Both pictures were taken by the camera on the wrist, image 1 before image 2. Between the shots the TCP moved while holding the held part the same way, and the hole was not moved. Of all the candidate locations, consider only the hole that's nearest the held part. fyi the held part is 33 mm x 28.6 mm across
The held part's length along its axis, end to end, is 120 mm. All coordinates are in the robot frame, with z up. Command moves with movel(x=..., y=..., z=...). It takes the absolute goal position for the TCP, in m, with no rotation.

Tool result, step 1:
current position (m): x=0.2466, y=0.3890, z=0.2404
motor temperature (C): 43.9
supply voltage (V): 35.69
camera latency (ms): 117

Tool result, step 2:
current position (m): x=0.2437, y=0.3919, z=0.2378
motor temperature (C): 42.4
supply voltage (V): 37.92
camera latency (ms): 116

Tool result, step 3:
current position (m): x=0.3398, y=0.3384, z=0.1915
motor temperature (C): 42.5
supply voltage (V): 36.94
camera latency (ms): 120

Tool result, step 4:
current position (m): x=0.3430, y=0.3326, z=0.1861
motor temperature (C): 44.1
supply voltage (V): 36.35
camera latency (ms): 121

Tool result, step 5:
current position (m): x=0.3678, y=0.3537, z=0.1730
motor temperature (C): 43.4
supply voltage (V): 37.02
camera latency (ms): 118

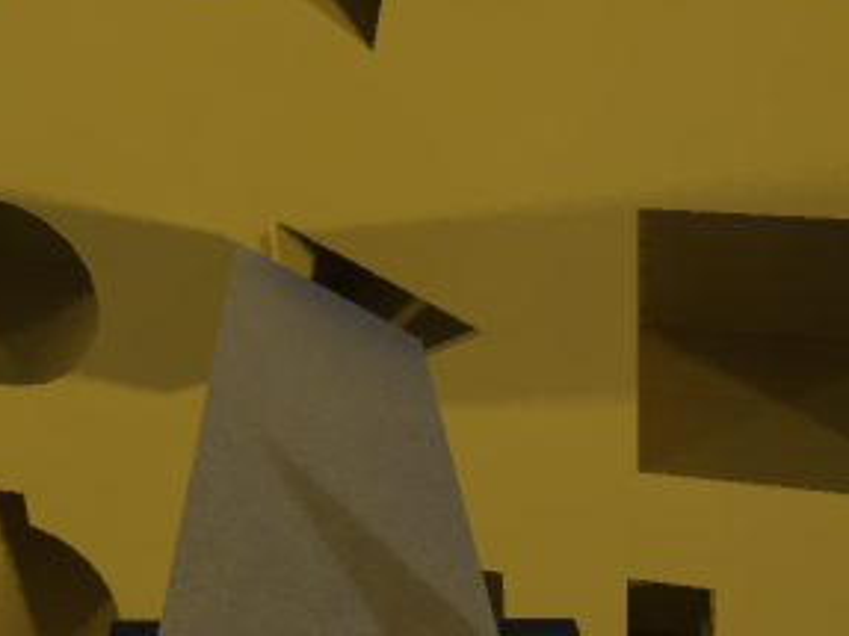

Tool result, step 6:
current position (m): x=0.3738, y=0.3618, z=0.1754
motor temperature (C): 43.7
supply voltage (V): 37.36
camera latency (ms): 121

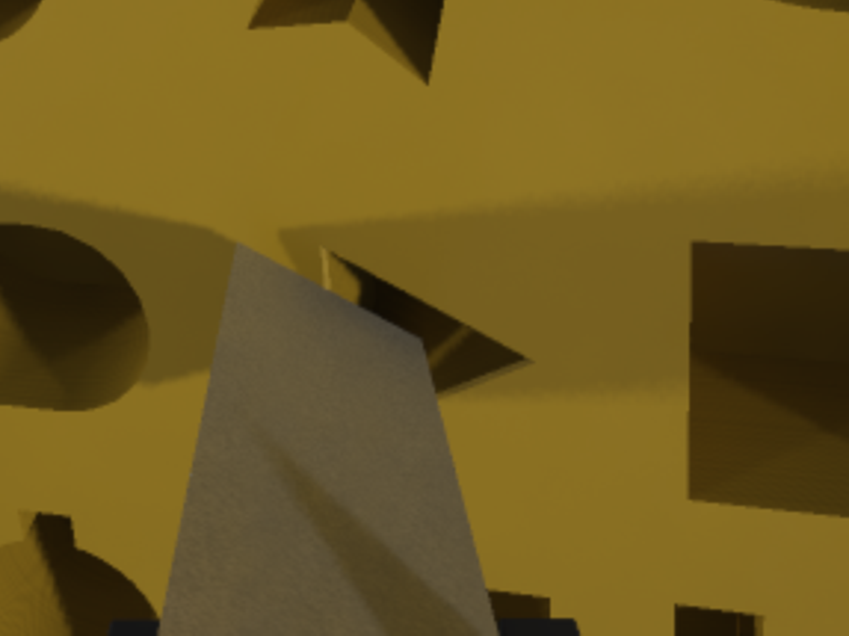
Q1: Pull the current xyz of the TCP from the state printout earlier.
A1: x=0.3738, y=0.3618, z=0.1754
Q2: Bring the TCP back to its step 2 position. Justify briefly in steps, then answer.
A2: Now at x=0.3738, y=0.3618, z=0.1754
Move by x=-0.1301, y=0.0301, z=0.0624
x: 0.3738 - 0.1301 = 0.2437
y: 0.3618 + 0.0301 = 0.3919
z: 0.1754 + 0.0624 = 0.2378
=> movel(x=0.2437, y=0.3919, z=0.2378)
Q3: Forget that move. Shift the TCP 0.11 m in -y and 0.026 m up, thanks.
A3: movel(x=0.3738, y=0.2518, z=0.2014)
